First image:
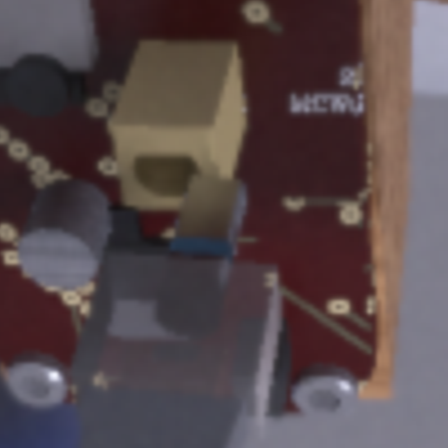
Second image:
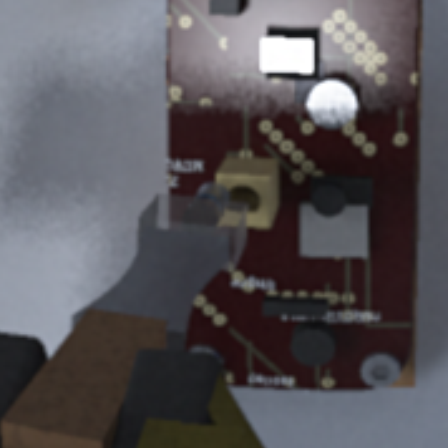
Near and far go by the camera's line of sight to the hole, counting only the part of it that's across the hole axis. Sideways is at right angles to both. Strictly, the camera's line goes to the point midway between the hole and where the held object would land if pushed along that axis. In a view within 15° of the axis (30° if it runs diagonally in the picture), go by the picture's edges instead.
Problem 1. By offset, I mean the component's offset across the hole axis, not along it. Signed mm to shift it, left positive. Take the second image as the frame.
-4 mm

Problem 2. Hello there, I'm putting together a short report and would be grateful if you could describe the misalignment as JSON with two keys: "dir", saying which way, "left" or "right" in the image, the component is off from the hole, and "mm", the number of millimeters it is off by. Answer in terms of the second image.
{"dir": "left", "mm": 4}
